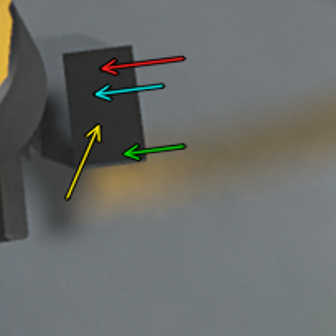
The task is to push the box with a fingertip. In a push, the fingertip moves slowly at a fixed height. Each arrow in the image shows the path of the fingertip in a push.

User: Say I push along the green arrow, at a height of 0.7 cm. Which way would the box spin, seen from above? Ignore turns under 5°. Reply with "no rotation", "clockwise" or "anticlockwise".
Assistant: clockwise

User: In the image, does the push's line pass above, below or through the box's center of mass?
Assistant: Below it

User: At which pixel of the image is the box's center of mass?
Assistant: (104, 108)

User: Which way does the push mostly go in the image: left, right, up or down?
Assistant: left

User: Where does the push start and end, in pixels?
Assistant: From (183, 146) to (125, 153)
